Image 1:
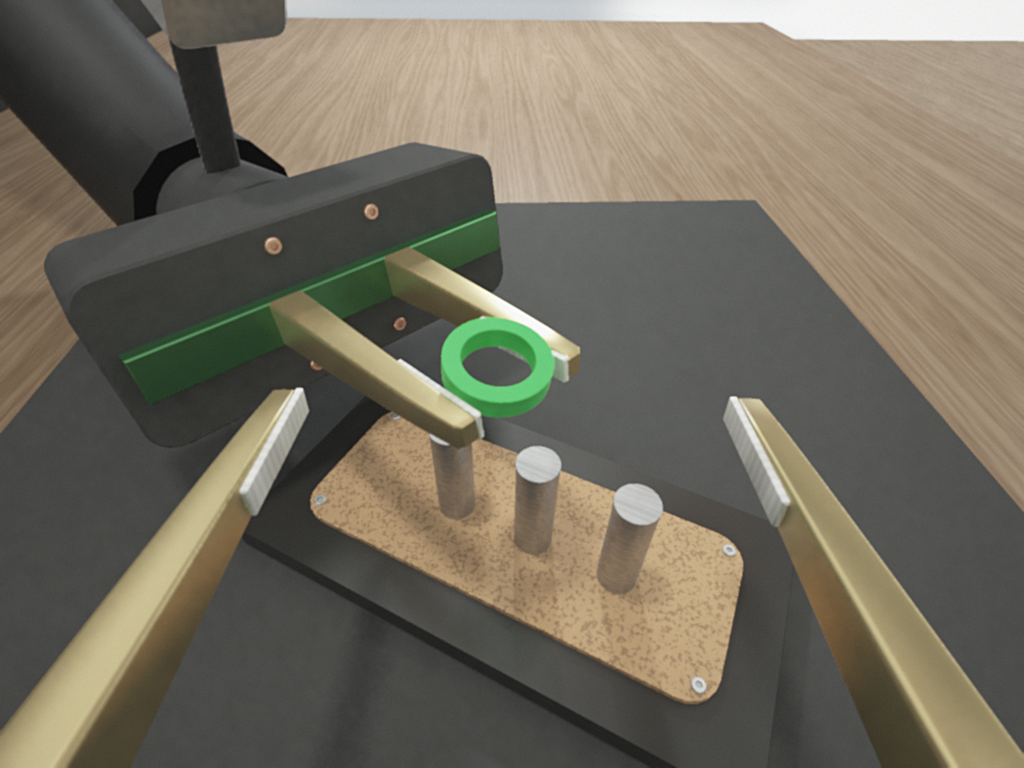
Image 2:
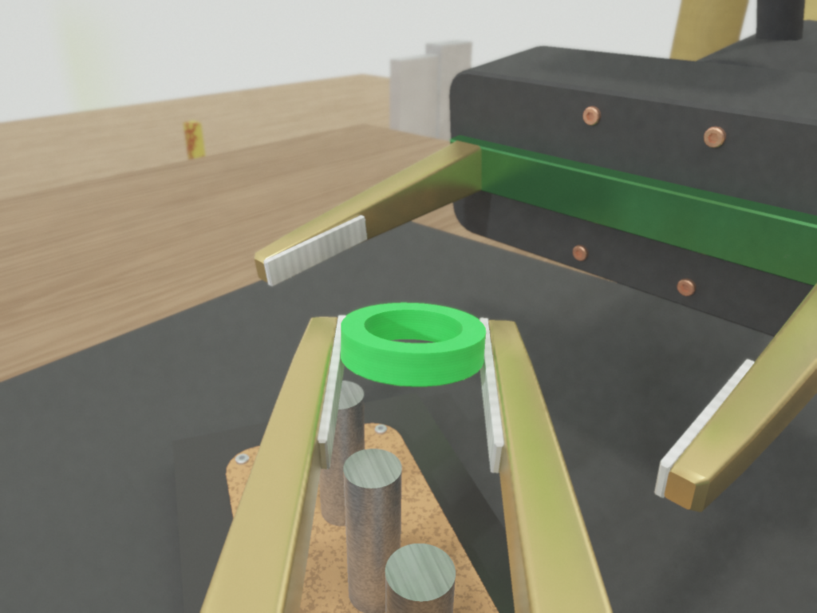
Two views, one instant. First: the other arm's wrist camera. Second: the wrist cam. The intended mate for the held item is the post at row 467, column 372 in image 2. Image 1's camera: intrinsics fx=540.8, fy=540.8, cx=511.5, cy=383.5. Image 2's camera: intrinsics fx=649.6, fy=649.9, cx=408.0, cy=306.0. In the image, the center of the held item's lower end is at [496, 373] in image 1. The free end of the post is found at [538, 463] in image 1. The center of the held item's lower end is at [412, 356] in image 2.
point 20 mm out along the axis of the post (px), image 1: [542, 416]
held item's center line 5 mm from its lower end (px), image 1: [498, 360]
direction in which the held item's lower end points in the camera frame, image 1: [-0.10, 0.62, 0.78]
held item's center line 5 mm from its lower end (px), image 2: [413, 331]
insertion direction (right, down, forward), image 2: [-0.01, 0.89, 0.46]
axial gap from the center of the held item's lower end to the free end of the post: 34 mm
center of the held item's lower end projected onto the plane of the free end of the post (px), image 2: [409, 496]
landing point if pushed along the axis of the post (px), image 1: [497, 461]
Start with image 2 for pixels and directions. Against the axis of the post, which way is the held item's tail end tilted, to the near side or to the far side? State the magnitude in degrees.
9.0° to the far side
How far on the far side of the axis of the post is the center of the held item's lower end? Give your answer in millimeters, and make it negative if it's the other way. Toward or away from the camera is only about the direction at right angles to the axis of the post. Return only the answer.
-9
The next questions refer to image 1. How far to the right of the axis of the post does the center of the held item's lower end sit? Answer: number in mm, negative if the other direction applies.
-12
